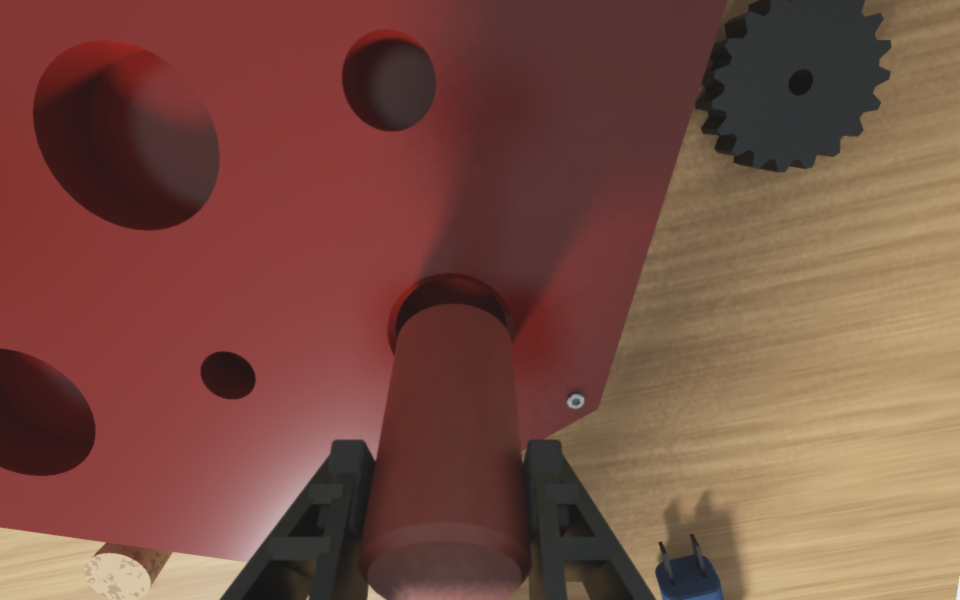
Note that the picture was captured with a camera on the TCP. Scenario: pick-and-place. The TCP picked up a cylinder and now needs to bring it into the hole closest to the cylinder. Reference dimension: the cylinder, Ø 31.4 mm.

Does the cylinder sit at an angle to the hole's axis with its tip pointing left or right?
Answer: Left
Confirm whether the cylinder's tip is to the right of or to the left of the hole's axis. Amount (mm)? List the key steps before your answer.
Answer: Tip at (454, 344), hole at (451, 333)
Gap along the axis ≈ 4.1 mm
Pushed straight in, it lands at (455, 338)
Its miss has a component of 4.7 px right
Scale that way ≈ 3.53 px/mm
Offset = 4.7 / 3.53 = 1.3 mm
=> Right, 1.3 mm
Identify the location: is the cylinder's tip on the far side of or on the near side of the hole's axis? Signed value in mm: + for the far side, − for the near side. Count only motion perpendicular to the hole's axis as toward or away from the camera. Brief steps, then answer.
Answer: Tip at (454, 344), hole at (451, 333)
Gap along the axis ≈ 4.1 mm
Pushed straight in, it lands at (455, 338)
Its miss has a component of 3.6 px to the far side
Scale that way ≈ 3.22 px/mm
Offset = 3.6 / 3.22 = 1.1 mm
=> 1.1
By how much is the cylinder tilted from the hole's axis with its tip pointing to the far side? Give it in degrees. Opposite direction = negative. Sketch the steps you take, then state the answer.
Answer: If it were straight, the cylinder would be seen about 25° from end-on
It's seen about 42° from end-on
Its tail end leans 42 - 25 = 17° to the far side, so its tip points to the near side
=> -17
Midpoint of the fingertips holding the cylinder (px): (449, 456)
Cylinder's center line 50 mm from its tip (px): (447, 515)
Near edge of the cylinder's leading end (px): (460, 305)
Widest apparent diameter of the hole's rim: 113 px
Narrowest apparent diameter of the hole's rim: 102 px
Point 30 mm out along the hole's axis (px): (443, 387)
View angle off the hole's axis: 24°
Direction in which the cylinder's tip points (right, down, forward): [-0.01, -0.60, 0.80]
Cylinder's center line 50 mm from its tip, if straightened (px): (441, 461)
